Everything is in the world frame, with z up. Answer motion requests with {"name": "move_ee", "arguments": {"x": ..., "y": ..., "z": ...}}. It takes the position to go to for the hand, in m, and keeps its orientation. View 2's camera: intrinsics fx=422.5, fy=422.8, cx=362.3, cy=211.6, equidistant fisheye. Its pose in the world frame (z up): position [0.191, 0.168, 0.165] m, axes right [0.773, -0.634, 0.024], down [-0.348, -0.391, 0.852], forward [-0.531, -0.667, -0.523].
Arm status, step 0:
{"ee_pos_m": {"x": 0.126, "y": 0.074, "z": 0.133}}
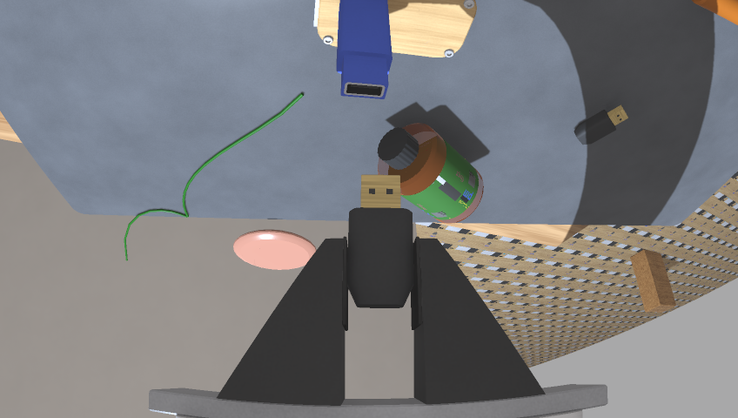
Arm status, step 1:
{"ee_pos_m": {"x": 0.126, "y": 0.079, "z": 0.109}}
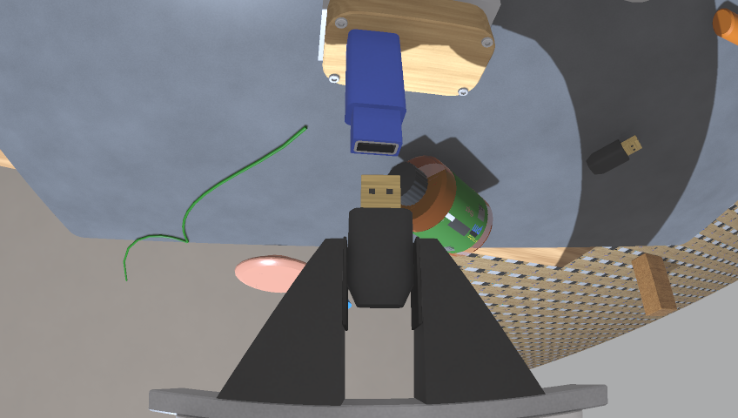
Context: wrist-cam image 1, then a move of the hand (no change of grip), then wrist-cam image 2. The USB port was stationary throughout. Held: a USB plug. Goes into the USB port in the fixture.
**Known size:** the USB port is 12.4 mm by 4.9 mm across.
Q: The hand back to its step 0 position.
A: {"name": "move_ee", "arguments": {"x": 0.126, "y": 0.074, "z": 0.133}}

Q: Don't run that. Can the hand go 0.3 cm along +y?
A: {"name": "move_ee", "arguments": {"x": 0.126, "y": 0.082, "z": 0.109}}

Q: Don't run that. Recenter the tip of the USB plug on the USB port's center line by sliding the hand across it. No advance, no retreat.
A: {"name": "move_ee", "arguments": {"x": 0.125, "y": 0.080, "z": 0.109}}
